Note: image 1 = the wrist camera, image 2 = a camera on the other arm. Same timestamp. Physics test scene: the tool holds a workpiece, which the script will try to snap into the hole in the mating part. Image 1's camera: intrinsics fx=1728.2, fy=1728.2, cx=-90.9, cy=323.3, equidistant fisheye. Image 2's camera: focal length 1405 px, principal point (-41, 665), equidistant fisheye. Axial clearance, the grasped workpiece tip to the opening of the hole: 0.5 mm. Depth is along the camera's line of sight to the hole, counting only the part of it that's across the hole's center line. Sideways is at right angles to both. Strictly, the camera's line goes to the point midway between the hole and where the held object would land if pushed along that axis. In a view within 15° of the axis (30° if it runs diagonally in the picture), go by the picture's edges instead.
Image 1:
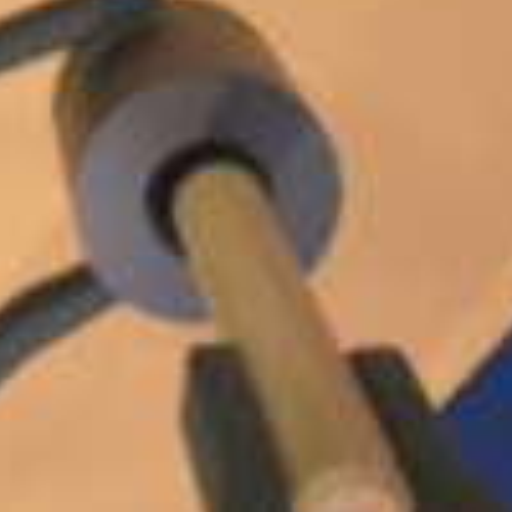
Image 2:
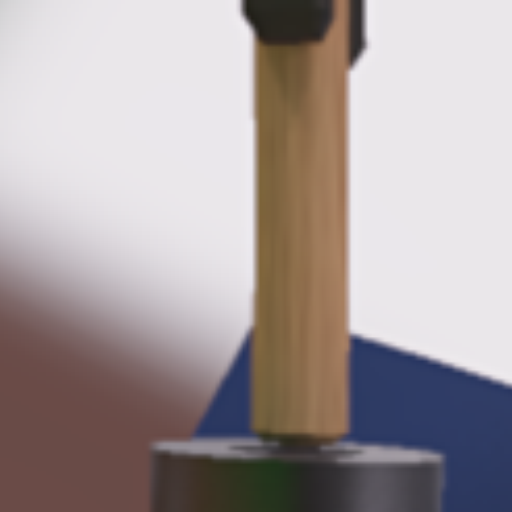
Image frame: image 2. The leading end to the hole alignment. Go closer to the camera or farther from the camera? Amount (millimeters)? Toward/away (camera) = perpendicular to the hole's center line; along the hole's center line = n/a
closer, 0.6 mm
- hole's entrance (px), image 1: (209, 201)
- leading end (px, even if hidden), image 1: (217, 203)
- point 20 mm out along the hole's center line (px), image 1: (249, 295)
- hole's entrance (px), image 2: (296, 449)
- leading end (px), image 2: (298, 443)
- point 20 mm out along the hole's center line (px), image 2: (300, 207)
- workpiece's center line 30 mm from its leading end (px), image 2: (300, 84)
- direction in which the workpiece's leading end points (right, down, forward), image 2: [0.00, 0.98, 0.22]
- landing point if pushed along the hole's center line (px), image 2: (298, 449)
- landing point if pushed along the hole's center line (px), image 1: (216, 201)
